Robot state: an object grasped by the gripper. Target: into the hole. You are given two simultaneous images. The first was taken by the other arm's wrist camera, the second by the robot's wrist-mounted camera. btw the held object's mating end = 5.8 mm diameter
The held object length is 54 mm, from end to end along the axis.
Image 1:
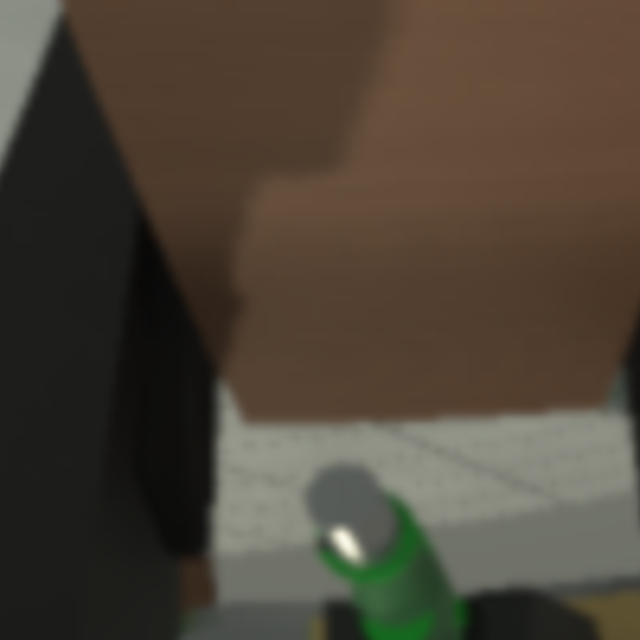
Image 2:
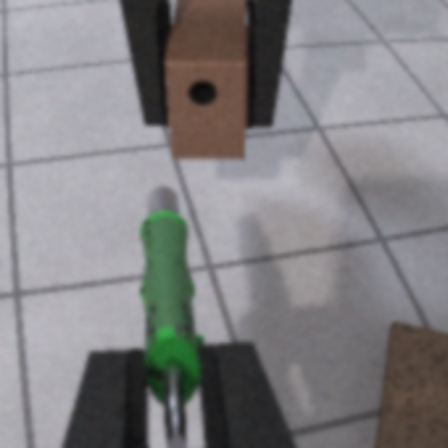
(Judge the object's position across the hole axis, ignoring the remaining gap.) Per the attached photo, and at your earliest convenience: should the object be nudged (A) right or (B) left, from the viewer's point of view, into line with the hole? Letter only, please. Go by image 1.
A

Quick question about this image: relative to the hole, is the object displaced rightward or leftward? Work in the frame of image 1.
It's displaced leftward.

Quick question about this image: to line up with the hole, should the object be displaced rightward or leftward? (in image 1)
It should be displaced rightward.

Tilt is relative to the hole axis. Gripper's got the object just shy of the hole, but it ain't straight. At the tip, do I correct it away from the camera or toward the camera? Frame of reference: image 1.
Toward

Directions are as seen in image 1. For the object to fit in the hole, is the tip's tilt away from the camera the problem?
Yes

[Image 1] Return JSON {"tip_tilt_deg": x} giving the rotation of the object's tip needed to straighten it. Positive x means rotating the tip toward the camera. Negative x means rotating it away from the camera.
{"tip_tilt_deg": 9}

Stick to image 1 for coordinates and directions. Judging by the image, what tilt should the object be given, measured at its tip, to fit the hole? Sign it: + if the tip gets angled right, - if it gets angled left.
7°

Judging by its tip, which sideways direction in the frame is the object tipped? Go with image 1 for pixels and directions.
Left

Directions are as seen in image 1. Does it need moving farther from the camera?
Yes.

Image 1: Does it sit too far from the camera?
No.

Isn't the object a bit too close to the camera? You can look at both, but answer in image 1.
Yes
